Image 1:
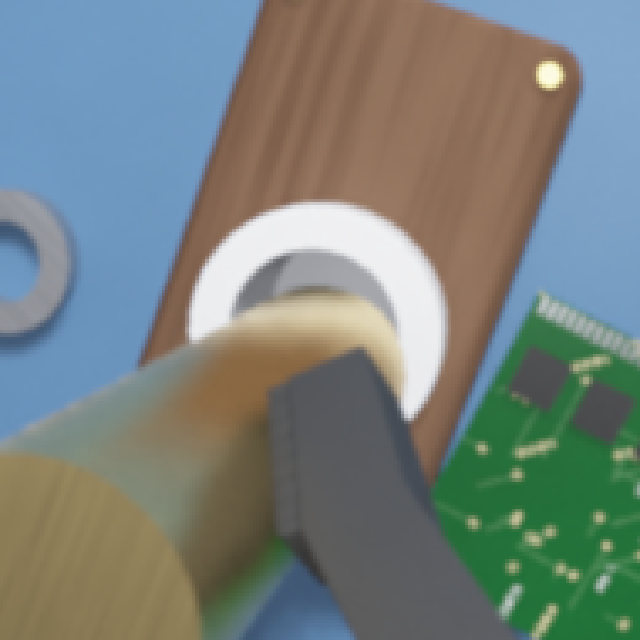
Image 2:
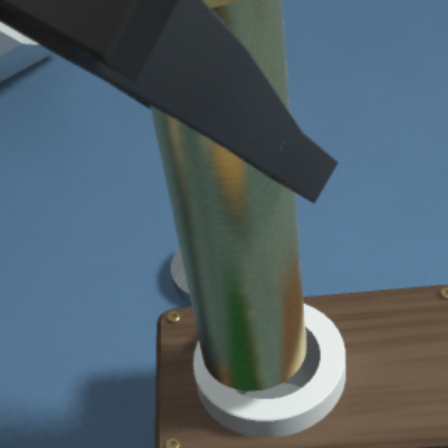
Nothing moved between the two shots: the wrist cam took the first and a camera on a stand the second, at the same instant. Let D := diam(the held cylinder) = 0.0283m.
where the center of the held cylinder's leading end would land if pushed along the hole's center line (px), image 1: (330, 363)
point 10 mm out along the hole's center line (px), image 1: (299, 345)
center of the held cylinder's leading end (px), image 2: (254, 348)
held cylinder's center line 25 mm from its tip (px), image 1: (282, 406)
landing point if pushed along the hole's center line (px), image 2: (257, 370)
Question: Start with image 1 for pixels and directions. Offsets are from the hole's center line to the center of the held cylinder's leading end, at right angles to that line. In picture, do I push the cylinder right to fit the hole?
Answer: No
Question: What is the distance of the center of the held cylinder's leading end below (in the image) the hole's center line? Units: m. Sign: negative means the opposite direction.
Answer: +0.0046
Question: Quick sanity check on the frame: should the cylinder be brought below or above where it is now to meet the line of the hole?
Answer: Above
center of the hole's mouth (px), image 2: (268, 356)
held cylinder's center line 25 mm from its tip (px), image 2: (245, 287)
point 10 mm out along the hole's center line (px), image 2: (265, 334)
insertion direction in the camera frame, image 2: [0.11, 0.52, 0.85]
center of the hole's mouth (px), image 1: (312, 335)
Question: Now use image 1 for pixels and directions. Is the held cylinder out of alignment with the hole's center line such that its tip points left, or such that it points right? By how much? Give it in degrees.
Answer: 0°
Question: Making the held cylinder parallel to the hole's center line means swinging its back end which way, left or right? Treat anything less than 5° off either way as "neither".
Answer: neither
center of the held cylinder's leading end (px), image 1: (318, 374)
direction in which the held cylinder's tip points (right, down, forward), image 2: [0.11, 0.52, 0.85]
